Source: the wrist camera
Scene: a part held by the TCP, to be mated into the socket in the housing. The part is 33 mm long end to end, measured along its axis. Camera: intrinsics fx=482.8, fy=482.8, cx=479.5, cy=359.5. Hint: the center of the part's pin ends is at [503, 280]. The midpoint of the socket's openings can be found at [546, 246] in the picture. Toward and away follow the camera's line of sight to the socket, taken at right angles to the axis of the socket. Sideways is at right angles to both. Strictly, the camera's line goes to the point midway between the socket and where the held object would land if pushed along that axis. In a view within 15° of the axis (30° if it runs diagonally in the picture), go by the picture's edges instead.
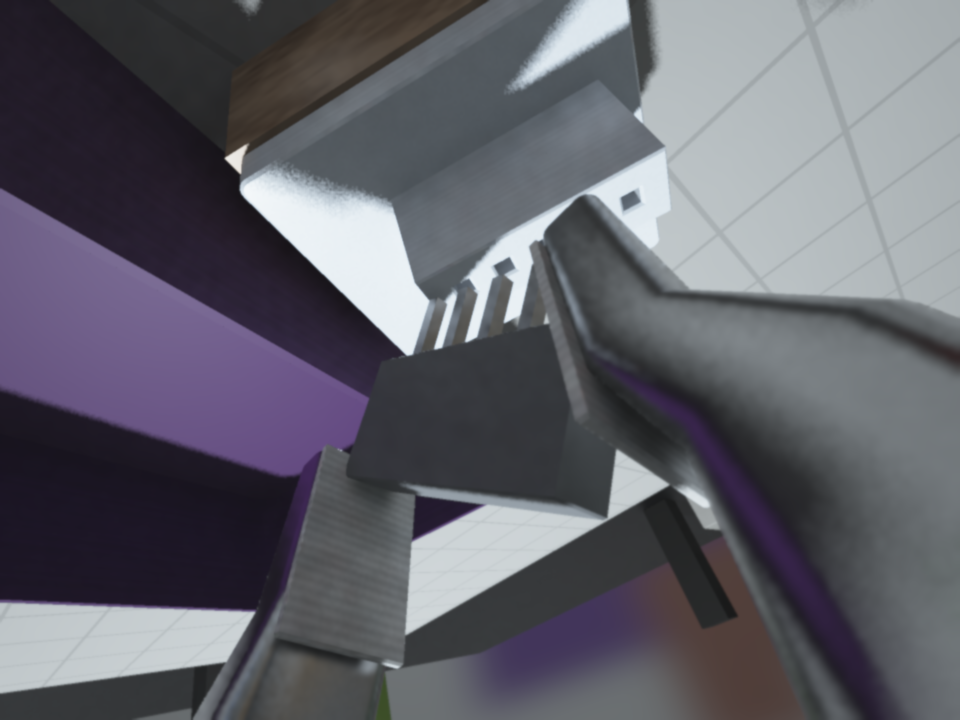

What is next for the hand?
Tilt the part's tail end 33° to the right and 3° toward the viewer, pivoting on its leading end. Twist it 23° clockwise, as seen from its tail end. Move the part 9 mm to the right and 7 mm away from the viewer. Then push it straight in.
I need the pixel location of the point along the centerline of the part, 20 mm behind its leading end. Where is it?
[472, 402]
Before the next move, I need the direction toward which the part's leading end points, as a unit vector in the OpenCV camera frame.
[0.23, -0.90, 0.37]
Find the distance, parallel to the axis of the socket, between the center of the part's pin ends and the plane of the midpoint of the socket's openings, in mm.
9 mm
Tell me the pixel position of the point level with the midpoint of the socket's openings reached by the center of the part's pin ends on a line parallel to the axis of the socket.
[486, 242]
